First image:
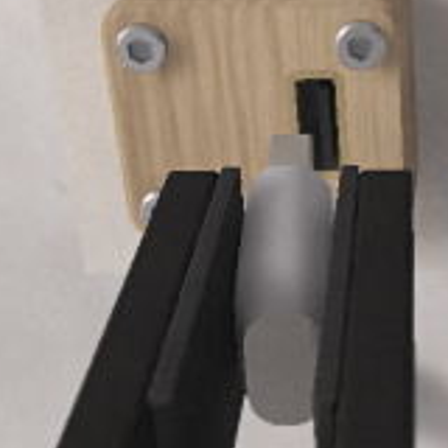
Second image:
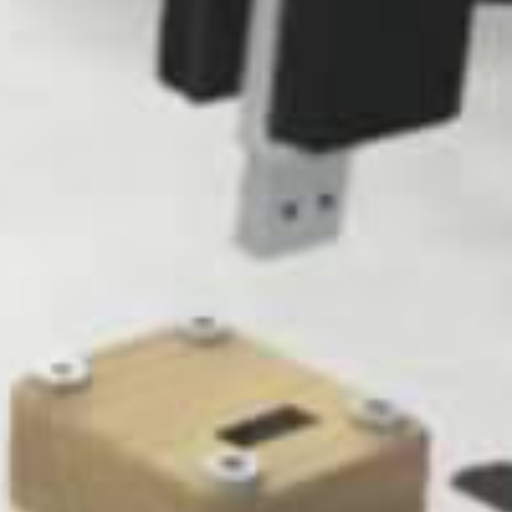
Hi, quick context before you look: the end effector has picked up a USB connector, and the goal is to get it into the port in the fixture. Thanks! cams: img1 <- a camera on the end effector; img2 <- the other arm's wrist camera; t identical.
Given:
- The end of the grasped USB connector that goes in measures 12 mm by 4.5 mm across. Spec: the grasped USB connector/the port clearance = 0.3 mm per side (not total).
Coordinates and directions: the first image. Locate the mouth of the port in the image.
(318, 125)
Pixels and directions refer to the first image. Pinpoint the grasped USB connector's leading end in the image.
(293, 183)
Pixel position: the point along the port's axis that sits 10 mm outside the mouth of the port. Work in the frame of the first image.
(308, 157)
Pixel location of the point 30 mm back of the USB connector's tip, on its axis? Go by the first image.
(288, 317)
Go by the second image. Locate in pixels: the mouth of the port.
(266, 427)
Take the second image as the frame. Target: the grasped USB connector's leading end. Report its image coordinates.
(286, 244)
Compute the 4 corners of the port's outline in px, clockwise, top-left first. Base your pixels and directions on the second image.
(208, 434), (289, 403), (323, 421), (242, 452)
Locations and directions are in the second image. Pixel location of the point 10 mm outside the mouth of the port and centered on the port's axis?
(271, 343)
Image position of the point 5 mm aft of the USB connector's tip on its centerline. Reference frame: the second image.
(292, 202)
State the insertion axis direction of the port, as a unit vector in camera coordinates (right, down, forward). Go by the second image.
[0.00, 0.97, 0.25]
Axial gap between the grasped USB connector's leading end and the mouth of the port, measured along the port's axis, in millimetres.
21.1 mm
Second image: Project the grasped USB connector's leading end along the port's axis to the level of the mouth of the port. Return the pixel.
(276, 423)
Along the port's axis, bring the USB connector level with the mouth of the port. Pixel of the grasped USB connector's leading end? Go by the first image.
(316, 113)
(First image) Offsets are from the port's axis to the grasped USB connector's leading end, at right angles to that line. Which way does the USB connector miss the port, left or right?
left
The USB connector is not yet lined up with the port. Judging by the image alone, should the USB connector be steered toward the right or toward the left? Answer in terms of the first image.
Toward the right
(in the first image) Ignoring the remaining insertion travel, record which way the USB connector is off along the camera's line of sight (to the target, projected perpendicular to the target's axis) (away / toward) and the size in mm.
Toward, 1.5 mm
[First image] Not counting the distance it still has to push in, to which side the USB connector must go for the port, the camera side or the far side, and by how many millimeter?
To the far side, 1.5 mm.
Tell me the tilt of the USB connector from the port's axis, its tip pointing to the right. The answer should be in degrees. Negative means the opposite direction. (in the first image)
-6
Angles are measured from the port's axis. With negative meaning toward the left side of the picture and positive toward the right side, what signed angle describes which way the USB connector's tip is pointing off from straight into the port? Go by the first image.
-6°
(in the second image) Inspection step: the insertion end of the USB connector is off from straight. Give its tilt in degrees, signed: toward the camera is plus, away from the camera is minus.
-5°
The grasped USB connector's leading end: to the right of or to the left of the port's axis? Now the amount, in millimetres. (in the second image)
right, 1.0 mm
